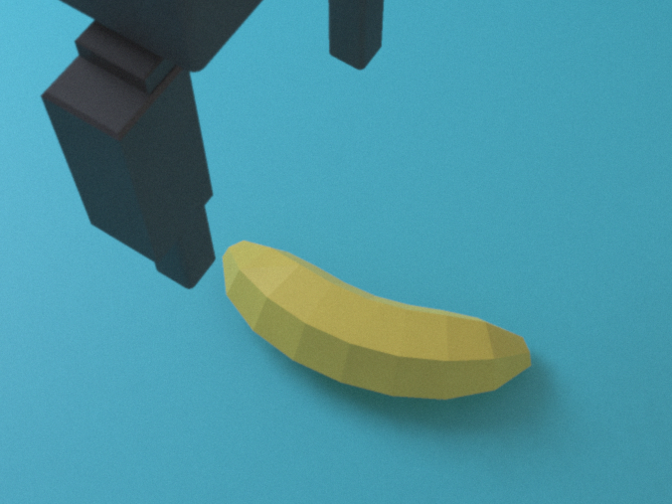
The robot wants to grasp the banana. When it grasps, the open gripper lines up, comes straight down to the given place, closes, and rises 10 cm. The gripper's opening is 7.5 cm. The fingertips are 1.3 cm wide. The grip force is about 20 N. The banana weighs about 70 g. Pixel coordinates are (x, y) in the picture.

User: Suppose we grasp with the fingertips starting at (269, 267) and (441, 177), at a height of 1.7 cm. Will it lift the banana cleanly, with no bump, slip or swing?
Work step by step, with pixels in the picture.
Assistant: Way in: a finger hits the banana at (269, 268).
Answer: No
